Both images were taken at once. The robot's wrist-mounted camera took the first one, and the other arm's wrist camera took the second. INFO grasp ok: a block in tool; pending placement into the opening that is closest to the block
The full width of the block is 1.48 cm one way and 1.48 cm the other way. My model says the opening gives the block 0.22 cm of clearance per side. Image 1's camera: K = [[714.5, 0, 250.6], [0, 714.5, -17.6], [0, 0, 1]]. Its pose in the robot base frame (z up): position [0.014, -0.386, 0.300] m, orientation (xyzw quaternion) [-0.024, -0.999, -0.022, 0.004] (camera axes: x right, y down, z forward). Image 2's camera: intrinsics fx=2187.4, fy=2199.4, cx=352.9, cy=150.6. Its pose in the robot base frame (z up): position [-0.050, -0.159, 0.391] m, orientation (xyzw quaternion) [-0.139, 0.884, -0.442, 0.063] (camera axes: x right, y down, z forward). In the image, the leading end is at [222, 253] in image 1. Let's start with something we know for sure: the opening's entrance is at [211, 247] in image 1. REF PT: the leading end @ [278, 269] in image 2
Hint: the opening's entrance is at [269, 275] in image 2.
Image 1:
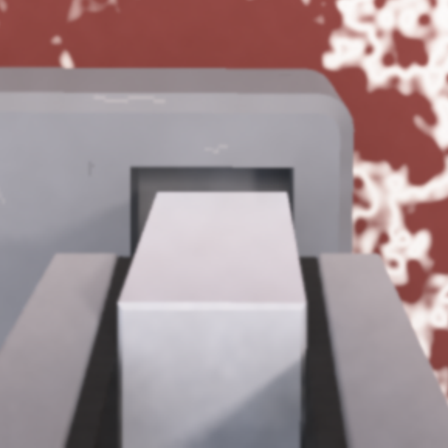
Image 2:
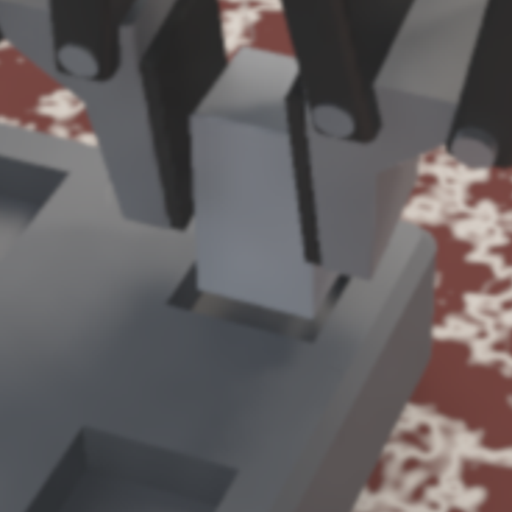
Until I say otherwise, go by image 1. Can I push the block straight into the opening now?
Yes. It's lined up and straight, so guide it straight in.
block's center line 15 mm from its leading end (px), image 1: [217, 321]
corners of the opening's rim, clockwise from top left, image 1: [130, 166], [294, 167], [292, 327], [130, 327]
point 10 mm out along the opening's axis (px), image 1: [207, 287]
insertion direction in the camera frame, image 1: [-0.01, -0.04, 1.00]
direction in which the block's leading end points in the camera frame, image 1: [-0.01, -0.05, 1.00]
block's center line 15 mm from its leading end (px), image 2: [276, 171]
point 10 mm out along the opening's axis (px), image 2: [268, 210]
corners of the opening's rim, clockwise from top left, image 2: [227, 211], [369, 246], [313, 343], [165, 304]
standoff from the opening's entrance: 1.4 mm
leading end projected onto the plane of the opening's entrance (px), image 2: [278, 278]
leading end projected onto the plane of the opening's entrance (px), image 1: [222, 248]
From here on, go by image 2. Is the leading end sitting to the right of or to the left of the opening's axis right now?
right
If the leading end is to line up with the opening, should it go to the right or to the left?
left
